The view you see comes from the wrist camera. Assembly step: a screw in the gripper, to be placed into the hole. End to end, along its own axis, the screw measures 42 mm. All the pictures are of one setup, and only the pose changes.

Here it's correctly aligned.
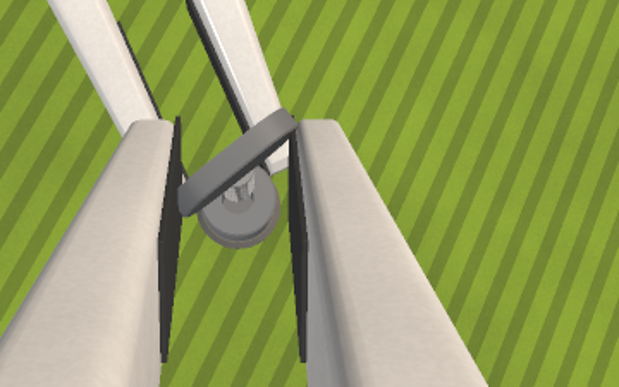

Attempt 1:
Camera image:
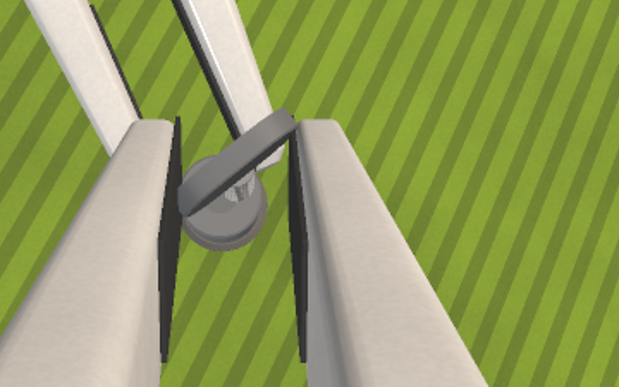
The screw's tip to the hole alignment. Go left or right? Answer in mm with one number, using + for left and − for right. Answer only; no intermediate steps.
3.1
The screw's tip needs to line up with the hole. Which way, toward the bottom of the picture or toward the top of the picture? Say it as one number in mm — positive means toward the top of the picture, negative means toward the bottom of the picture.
-1.3
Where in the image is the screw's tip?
(236, 184)
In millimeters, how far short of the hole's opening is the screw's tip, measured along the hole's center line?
Hard to tell when looking along the axis: about 0 to 17 mm. A side view would settle it.

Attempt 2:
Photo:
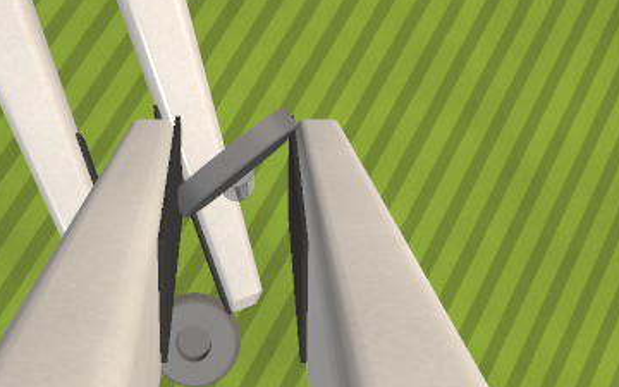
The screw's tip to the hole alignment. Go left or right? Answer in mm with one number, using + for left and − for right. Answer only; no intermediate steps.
7.4
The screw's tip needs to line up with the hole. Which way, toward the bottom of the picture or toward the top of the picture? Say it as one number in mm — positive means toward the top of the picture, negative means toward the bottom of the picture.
-27.3
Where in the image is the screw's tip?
(236, 184)
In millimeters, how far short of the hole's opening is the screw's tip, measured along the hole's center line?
Hard to tell when looking along the axis: about 0 to 20 mm. A side view would settle it.

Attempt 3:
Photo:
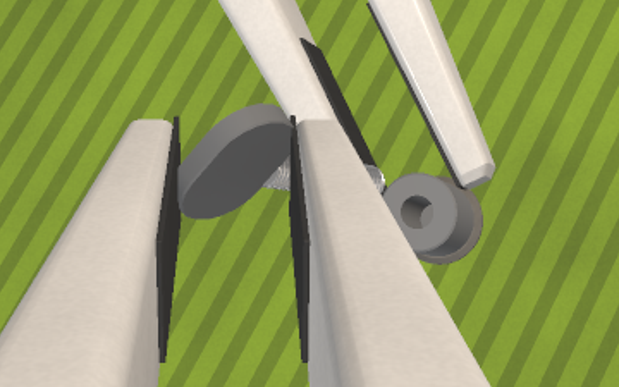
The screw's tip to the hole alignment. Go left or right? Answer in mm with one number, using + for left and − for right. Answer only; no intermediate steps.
-1.8
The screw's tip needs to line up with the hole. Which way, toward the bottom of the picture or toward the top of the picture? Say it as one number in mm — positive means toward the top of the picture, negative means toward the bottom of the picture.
-2.8
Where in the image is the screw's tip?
(371, 183)
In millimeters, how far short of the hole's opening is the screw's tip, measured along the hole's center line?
Hard to tell when looking along the axis: about 15 to 40 mm. A side view would settle it.

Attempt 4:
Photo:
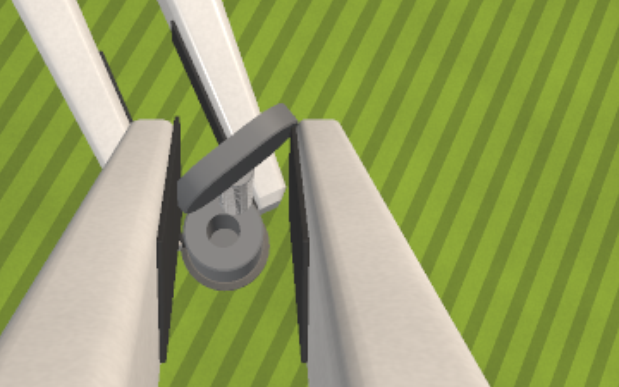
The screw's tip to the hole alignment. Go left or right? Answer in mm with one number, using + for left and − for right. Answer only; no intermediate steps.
2.3
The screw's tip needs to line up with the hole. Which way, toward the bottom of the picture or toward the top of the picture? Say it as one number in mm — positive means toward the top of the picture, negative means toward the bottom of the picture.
-3.2
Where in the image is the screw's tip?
(235, 198)
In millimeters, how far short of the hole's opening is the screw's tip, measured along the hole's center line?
Hard to tell when looking along the axis: about 3 to 27 mm. A side view would settle it.

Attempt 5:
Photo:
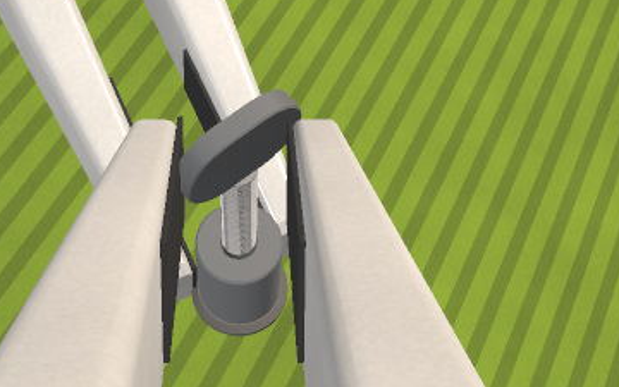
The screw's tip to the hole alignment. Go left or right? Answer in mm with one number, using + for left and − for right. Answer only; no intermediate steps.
0.0
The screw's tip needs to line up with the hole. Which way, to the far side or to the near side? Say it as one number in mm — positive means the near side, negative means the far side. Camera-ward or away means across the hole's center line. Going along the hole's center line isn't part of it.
0.0
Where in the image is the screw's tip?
(238, 239)
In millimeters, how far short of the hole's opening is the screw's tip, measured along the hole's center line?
0.9 mm
